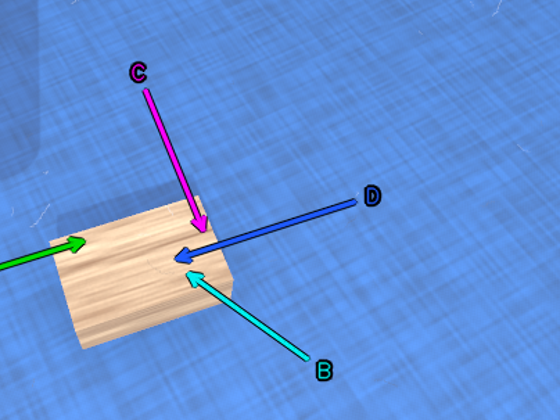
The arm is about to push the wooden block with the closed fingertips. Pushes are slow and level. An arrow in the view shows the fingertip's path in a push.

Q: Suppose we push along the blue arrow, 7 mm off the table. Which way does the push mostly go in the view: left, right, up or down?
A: left

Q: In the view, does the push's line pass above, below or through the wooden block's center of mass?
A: Through it

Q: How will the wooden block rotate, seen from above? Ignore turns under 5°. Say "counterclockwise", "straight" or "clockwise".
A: straight
